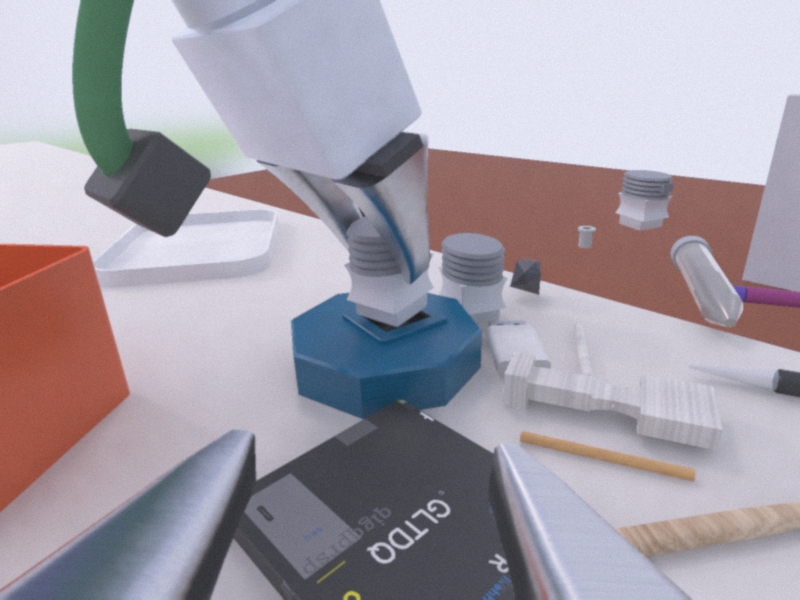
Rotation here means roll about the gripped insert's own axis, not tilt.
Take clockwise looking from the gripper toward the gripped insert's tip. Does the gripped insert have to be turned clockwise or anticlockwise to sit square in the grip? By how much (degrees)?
15 degrees clockwise
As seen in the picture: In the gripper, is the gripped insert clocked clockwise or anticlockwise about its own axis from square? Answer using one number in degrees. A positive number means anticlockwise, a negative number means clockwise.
+15
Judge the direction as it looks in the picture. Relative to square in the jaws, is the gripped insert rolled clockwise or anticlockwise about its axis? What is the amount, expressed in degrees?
15 degrees anticlockwise
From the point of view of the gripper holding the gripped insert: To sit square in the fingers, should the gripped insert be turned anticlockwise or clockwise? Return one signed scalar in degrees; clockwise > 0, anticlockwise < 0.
+15
